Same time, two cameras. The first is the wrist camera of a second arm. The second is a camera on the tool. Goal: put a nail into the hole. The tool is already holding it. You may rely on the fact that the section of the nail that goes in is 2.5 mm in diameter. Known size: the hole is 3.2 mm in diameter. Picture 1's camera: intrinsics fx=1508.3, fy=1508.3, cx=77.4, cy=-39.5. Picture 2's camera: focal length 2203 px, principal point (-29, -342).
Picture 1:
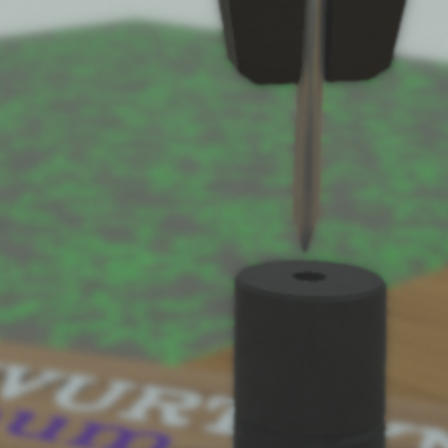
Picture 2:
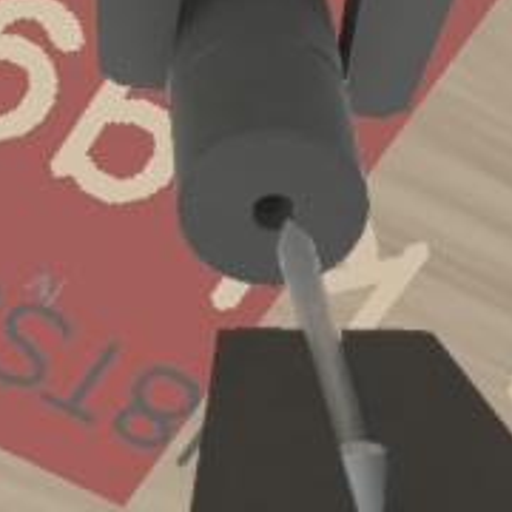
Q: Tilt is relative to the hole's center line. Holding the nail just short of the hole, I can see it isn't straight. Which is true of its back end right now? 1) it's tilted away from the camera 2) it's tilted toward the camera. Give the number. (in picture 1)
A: 2

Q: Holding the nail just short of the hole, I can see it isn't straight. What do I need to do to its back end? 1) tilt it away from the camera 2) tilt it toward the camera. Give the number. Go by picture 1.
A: 1

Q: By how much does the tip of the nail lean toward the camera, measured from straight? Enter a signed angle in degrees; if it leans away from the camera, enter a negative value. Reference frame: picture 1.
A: -10°

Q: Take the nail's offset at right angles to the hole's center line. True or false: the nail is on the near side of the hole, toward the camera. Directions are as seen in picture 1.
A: True
